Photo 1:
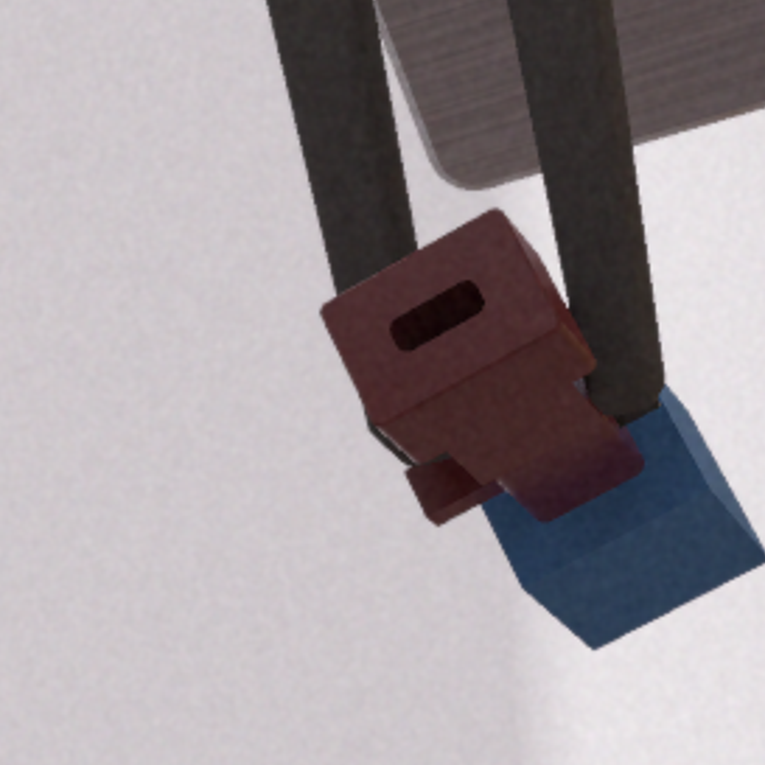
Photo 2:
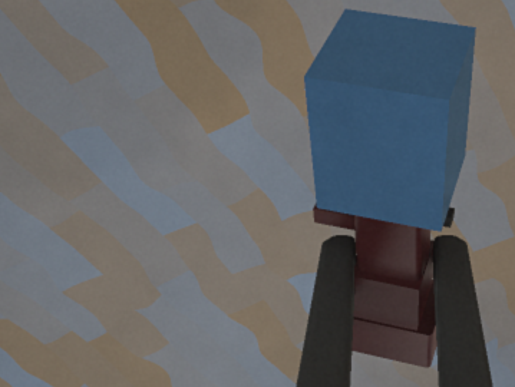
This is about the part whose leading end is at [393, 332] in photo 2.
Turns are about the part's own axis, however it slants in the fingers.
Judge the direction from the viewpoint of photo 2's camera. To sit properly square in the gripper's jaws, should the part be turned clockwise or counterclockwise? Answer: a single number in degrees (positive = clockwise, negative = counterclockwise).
-15

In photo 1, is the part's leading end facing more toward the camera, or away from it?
Toward

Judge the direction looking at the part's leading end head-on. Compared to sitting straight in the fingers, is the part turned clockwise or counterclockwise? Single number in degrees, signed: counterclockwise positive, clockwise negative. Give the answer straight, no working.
15

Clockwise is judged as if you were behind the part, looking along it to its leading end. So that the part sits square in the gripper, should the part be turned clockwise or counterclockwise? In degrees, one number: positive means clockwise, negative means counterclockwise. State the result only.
-15
